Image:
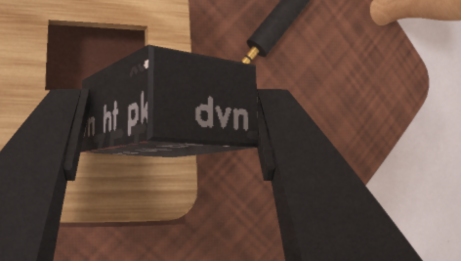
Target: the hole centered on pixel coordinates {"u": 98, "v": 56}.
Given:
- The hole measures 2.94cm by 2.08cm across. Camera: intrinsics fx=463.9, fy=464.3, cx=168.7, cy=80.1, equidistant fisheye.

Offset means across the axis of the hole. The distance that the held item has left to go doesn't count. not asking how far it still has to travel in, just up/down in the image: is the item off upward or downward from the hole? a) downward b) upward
a

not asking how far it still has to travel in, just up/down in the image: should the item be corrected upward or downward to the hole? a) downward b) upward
b

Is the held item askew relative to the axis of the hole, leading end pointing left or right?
Left

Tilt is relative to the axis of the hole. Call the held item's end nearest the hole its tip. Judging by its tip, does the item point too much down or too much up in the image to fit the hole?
up

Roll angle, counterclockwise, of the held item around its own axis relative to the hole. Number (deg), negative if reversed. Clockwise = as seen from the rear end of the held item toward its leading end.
-1
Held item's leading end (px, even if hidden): (127, 121)
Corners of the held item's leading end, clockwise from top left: (83, 84), (169, 95), (168, 154), (81, 149)
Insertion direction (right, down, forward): [-0.28, 0.26, 0.92]
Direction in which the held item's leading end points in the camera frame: [-0.53, 0.20, 0.83]
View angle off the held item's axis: 28°
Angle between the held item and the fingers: 56°
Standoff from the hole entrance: 11 mm
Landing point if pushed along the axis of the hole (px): (119, 128)
